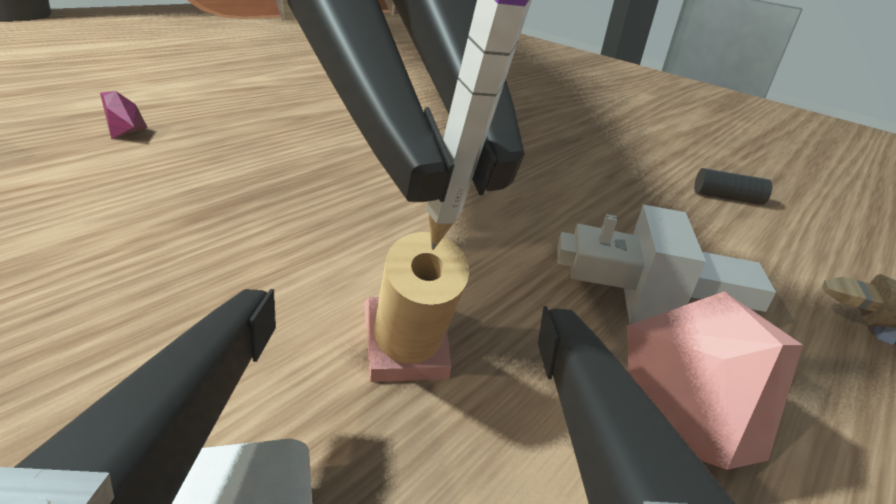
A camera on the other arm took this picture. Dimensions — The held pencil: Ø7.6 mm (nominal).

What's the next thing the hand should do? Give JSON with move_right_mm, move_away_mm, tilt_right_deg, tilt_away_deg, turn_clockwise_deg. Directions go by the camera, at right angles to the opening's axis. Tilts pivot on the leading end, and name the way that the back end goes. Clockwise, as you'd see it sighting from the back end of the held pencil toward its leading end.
{"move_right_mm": 0.0, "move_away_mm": 0.0, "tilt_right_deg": 0, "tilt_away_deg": 0, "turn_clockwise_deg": 0}
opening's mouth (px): [427, 266]
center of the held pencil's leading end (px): [433, 248]
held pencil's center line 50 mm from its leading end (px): [483, 75]
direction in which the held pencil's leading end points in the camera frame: [-0.18, 0.54, 0.82]
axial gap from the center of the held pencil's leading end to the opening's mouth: 8 mm
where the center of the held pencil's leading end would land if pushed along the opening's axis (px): [427, 266]
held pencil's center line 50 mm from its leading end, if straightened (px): [483, 74]
